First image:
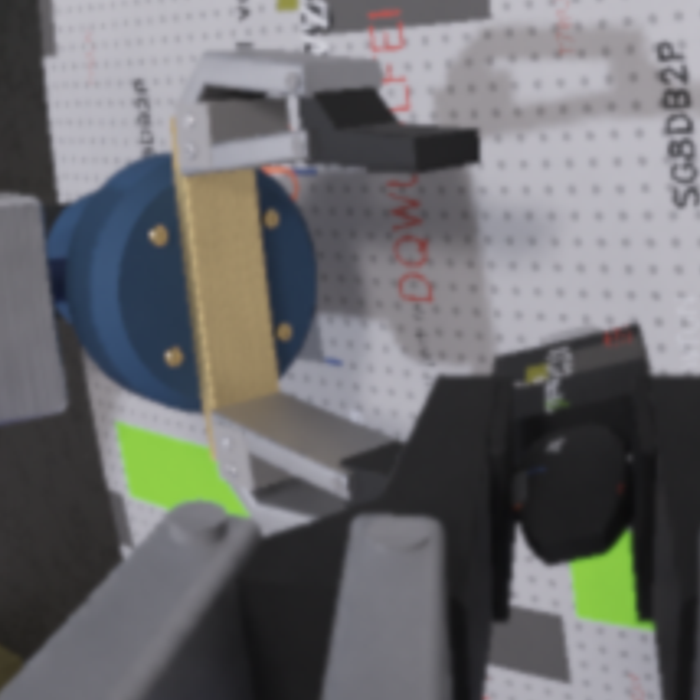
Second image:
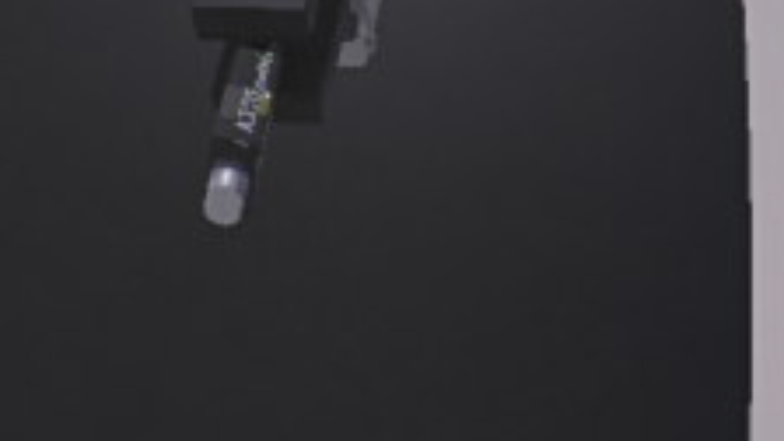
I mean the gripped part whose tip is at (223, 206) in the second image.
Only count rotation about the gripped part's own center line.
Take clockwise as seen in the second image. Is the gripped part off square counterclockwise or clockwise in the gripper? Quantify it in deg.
clockwise, 15°
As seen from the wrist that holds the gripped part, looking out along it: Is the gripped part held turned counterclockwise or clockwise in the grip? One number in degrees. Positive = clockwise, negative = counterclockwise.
-15
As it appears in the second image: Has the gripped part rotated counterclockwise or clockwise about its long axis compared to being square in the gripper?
clockwise
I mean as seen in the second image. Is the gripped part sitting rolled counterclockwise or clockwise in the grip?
clockwise
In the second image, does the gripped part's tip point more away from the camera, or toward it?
toward
